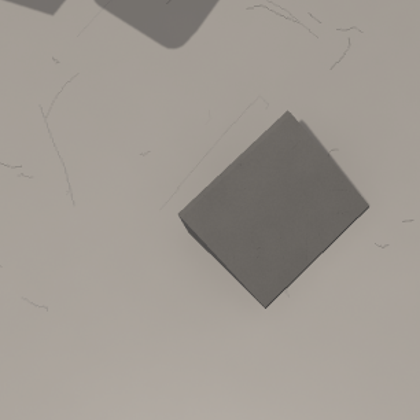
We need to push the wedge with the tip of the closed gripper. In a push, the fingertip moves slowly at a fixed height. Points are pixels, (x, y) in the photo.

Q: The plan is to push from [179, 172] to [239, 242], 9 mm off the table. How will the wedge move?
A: It slides, and turns counterclockwise by about 40° (seen from above).
